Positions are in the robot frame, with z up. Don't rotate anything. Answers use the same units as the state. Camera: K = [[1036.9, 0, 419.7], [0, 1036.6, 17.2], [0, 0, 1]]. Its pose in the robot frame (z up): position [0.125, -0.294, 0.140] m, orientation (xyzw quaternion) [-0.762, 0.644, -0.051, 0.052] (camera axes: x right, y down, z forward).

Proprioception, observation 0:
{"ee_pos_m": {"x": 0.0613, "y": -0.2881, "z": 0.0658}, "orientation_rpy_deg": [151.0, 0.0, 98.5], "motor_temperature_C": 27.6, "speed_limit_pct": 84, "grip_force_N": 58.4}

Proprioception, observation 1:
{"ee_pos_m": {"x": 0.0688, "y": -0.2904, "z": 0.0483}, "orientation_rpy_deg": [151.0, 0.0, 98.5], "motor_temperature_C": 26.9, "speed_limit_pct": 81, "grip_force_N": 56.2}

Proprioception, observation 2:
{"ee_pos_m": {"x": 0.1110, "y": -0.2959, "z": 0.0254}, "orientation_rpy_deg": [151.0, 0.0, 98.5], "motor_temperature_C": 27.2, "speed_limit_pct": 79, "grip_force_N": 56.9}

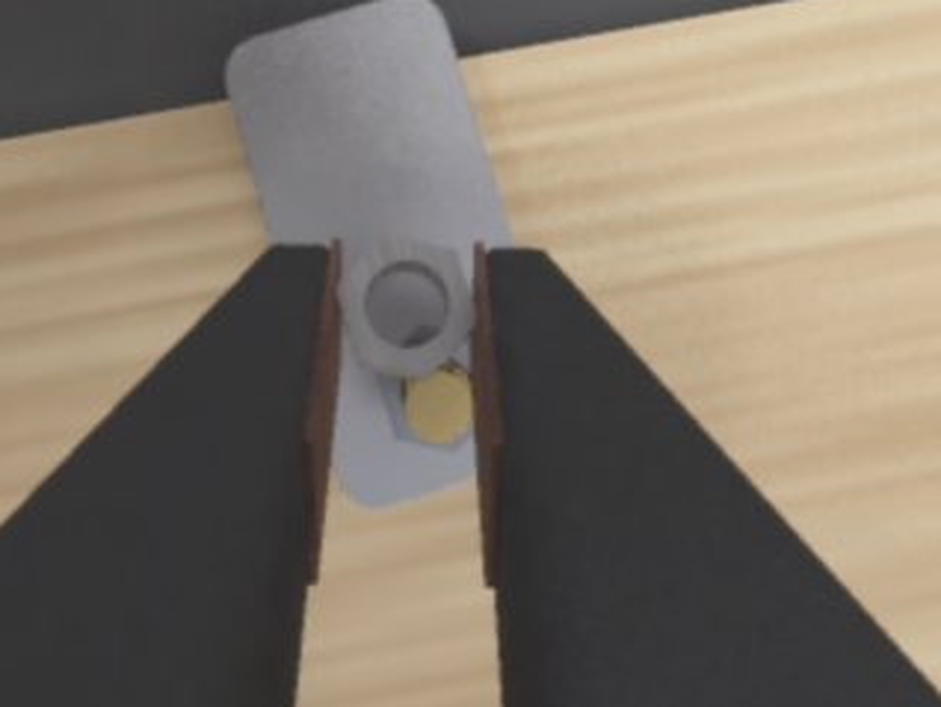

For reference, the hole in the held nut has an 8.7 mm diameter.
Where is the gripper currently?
{"x": 0.1110, "y": -0.2959, "z": 0.0254}
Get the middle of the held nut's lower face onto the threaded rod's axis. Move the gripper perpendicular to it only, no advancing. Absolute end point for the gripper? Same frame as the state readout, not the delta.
{"x": 0.1006, "y": -0.3015, "z": 0.0254}
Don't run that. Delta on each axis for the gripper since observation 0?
{"x": 0.0497, "y": -0.0078, "z": -0.0404}
